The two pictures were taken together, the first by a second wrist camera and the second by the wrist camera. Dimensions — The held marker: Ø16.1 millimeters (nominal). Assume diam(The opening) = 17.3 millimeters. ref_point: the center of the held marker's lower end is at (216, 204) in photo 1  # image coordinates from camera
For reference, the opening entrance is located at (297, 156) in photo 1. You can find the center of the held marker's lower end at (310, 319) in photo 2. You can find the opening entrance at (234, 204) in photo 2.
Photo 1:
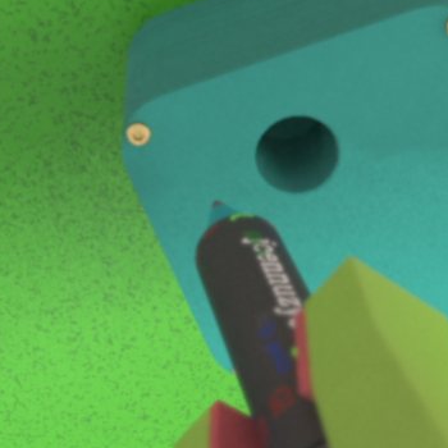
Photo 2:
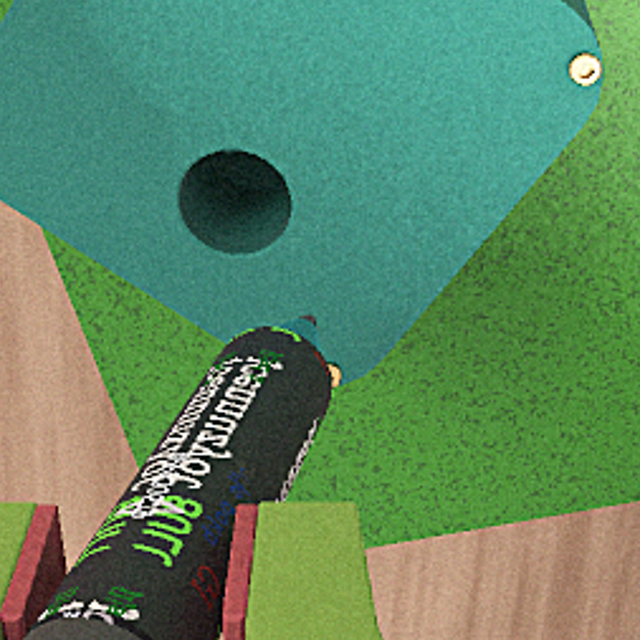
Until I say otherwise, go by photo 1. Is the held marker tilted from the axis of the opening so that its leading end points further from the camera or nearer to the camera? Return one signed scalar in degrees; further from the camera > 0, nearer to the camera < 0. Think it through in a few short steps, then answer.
If it were straight, the held marker would be seen about 29° from end-on
It's seen about 28° from end-on
Its rear end leans 29 - 28 = 1° nearer to the camera, so its leading end points further from the camera
Final answer: 1
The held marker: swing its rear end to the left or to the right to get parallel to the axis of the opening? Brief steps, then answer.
Leading end at (216, 204)
50 mm back along its center line: (278, 341)
If it were straight, that would be at (230, 361)
The difference has a component of 50.1 px to the right
At about 6.39 px/mm, that's 50.1 / 6.39 = 7.8 mm
Its rear end leans asin(7.8 / 50) = 9° that way, so its leading end points to the left
Final answer: left
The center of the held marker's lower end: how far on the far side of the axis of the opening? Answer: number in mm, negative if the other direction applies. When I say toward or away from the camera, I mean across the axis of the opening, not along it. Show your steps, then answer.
Photo 1: leading end at (216, 204), opening at (297, 156)
Photo 2: leading end at (310, 319), opening at (234, 204)
Let g be the gap along the axis, d the offset away from photo 1's camera, and s the offset to the right in photo 1
s ≈ -17.4 mm
In photo 1 it looks 5.1 mm out along the axis: 0.46 g + 0.89 d + 0.08 s = 5.1
In photo 2 it looks 12.2 mm out along the axis: 0.43 g - 0.81 d - 0.39 s = 12.2
Solving: g = 13.3 mm, d = 0.4 mm
Final answer: 0.4
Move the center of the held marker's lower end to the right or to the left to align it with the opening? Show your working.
Leading end at (216, 204), opening at (297, 156)
Gap along the axis ≈ 13.3 mm
Pushed straight in, it lands at (213, 172)
Its miss has a component of 85.0 px to the left
Scale that way ≈ 4.88 px/mm
Offset = 85.0 / 4.88 = 17.4 mm
Final answer: right
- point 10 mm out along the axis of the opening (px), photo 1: (302, 179)
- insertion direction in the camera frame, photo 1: [-0.11, -0.63, 0.77]
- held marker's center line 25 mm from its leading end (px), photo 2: (266, 395)
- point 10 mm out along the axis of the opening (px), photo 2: (224, 232)
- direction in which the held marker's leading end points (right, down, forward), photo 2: [0.19, -0.38, 0.91]
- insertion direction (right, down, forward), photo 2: [0.05, -0.47, 0.88]
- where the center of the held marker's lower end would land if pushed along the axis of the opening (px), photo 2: (318, 278)
